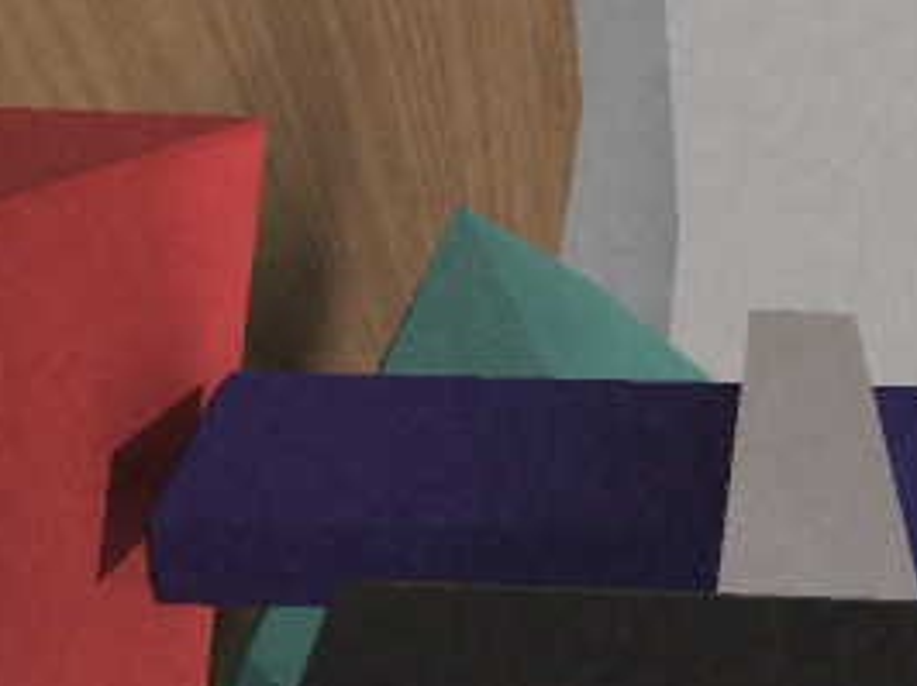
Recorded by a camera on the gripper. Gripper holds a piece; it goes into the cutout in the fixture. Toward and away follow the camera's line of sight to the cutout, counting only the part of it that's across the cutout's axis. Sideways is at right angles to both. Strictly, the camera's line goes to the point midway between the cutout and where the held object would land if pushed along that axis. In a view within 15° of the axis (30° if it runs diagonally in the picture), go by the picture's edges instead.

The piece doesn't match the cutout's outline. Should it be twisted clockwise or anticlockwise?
clockwise
